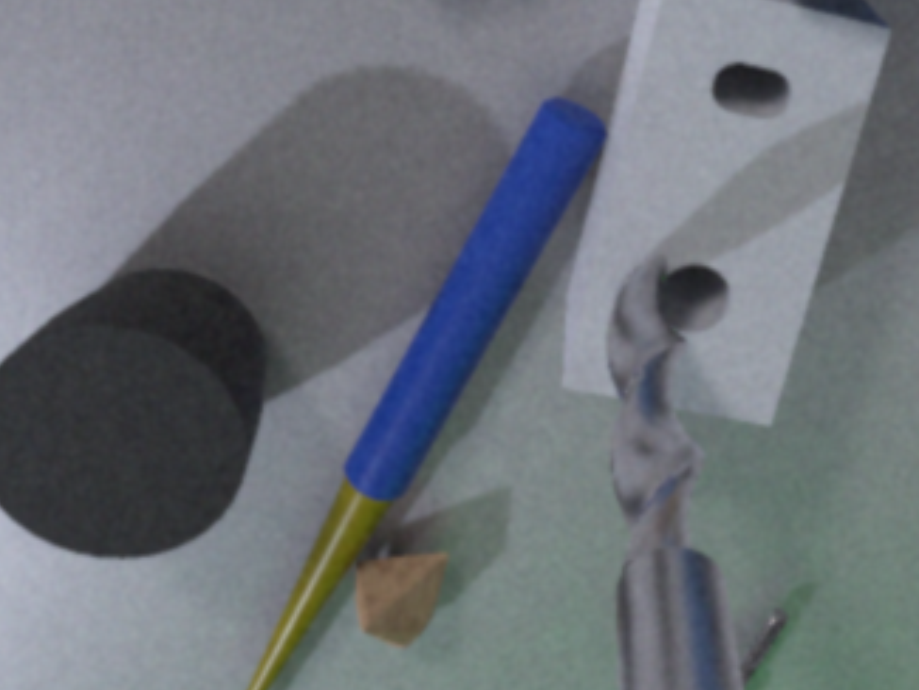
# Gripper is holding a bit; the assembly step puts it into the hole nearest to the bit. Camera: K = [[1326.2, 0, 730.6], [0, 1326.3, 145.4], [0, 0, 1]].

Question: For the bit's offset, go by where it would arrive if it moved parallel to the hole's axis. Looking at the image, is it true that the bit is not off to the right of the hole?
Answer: Yes
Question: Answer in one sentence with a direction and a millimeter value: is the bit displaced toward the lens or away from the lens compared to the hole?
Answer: It is displaced 4.2 mm toward the lens.
